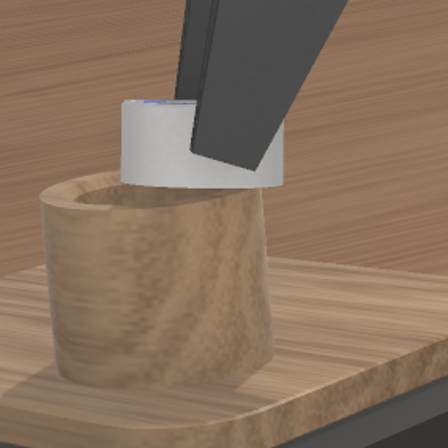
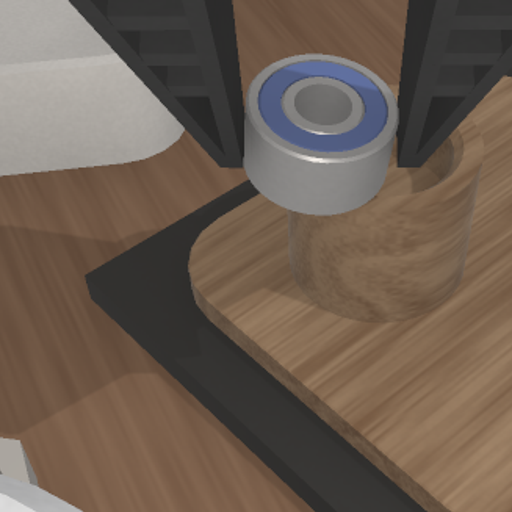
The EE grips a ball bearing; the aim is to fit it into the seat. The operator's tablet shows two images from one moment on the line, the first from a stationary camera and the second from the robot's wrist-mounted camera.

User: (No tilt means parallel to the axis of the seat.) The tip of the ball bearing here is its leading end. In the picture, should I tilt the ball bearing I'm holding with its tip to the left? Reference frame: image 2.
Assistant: No
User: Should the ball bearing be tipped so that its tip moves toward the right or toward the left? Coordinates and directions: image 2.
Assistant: Its tip should move toward the right.
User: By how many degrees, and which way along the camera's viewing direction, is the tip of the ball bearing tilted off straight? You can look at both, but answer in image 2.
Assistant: 6° away from the camera
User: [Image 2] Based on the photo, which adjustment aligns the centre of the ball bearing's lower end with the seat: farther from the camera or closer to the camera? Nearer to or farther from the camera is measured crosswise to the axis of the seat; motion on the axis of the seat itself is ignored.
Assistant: farther
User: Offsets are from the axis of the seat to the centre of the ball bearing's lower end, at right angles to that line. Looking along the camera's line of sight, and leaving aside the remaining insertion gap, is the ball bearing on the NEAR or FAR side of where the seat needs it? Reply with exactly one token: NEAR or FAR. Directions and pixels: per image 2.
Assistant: NEAR
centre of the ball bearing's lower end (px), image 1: (201, 182)
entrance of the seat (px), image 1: (149, 186)
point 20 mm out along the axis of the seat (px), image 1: (132, 2)
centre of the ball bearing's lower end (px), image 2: (315, 160)
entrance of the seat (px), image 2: (384, 143)
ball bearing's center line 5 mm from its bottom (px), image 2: (319, 127)
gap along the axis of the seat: 1 mm
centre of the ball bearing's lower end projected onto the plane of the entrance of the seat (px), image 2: (315, 169)
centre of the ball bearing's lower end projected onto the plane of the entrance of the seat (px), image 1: (202, 196)
